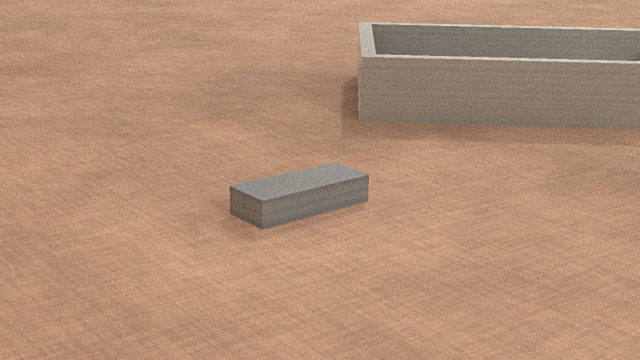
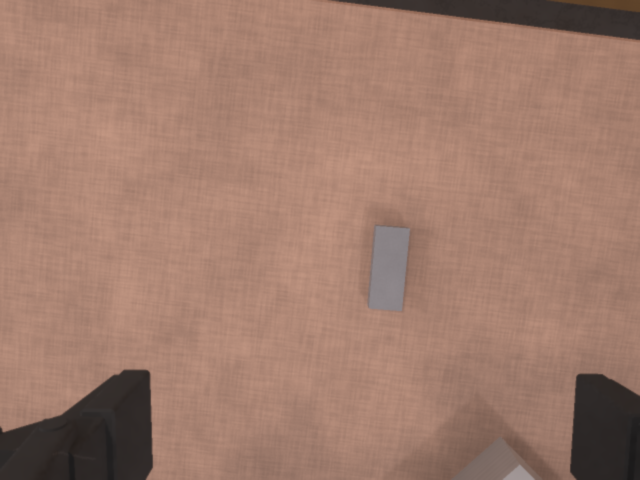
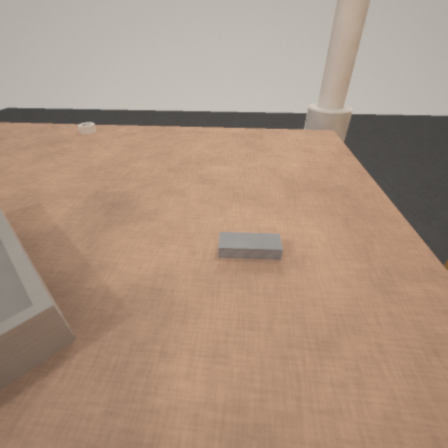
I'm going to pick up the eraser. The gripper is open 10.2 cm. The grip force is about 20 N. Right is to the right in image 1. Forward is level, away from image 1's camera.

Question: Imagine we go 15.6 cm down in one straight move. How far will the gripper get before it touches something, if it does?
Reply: All the way
